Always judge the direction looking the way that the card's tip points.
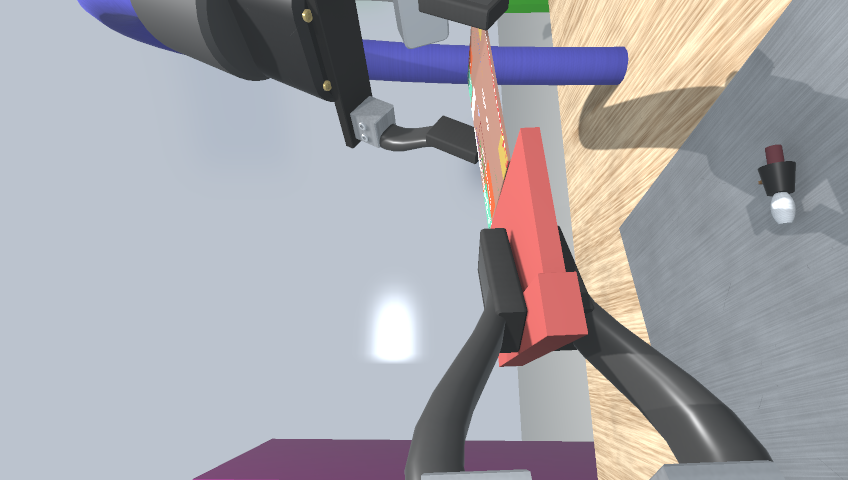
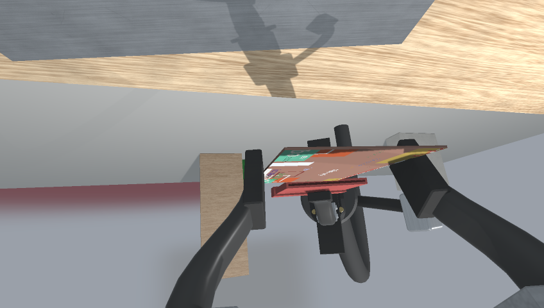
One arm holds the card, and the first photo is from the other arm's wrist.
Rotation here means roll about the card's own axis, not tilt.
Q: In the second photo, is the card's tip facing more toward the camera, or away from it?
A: away

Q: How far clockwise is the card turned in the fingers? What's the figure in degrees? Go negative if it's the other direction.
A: 1
